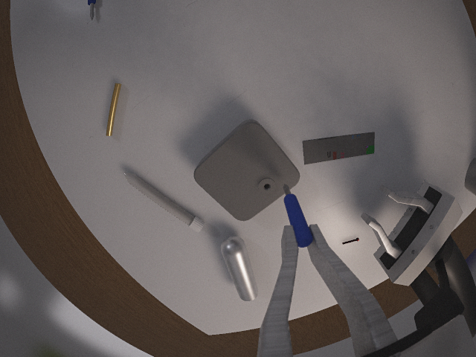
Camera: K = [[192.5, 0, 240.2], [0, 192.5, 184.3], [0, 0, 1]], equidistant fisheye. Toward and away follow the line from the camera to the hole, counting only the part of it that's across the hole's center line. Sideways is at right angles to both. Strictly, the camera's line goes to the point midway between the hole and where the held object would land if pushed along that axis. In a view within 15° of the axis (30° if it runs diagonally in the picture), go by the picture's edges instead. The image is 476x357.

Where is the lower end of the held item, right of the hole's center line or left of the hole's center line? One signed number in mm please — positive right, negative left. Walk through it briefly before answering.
Tip at (284, 183), hole at (267, 186)
Gap along the axis ≈ 2.4 mm
Pushed straight in, it lands at (284, 182)
Its miss has a component of 17.3 px right
Scale that way ≈ 1.08 px/mm
Offset = 17.3 / 1.08 = 16.0 mm
Final answer: 16.0

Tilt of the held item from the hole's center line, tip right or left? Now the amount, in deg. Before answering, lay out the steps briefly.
Tip at (284, 183)
50 mm back along its center line: (295, 214)
If it were straight, that would be at (299, 214)
The difference has a component of 3.6 px left
At about 1.45 px/mm, that's 3.6 / 1.45 = 2.5 mm
Its tail end leans asin(2.5 / 50) = 3° that way, so its tip points right
Final answer: right, 3 degrees
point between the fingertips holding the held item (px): (299, 233)
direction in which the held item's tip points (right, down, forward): [0.05, -0.42, 0.91]
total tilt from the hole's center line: 3 degrees
